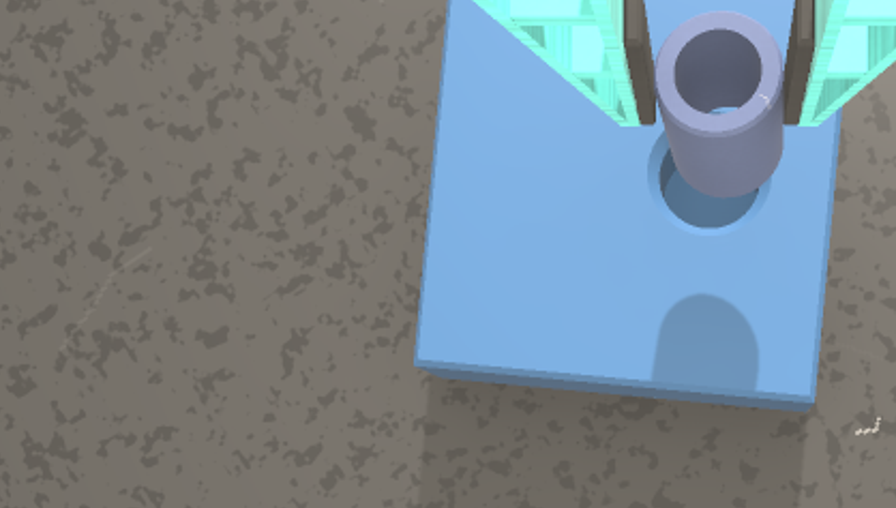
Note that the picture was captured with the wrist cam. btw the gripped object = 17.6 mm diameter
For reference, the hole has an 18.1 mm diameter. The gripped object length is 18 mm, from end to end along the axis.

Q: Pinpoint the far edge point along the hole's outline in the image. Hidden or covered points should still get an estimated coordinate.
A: [709, 122]
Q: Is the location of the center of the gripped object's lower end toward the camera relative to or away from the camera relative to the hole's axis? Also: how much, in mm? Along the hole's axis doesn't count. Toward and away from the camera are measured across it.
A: Toward, 1.8 mm
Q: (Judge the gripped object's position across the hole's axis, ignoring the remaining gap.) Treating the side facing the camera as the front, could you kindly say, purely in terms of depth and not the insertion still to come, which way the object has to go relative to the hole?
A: Toward the back
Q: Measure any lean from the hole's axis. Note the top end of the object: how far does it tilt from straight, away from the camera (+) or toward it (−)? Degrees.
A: 4°
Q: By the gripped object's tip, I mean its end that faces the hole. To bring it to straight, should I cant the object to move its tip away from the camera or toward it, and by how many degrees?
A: Tip away from the camera, 4°
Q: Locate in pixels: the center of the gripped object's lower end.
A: [727, 143]
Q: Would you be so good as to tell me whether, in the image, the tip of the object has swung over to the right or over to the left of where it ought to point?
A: It has swung 5° over to the right.
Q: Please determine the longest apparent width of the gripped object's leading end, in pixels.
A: 113 px
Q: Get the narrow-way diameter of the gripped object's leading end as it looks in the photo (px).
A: 107 px
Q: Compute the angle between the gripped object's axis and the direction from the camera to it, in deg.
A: 29°
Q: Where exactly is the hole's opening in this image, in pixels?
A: [709, 173]
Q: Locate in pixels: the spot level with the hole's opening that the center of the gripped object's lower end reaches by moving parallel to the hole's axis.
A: [726, 183]
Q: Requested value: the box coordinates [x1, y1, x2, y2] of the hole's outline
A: [658, 122, 760, 224]
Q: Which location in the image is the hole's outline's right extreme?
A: [760, 173]
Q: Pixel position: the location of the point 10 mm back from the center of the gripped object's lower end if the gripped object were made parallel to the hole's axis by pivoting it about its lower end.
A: [728, 110]
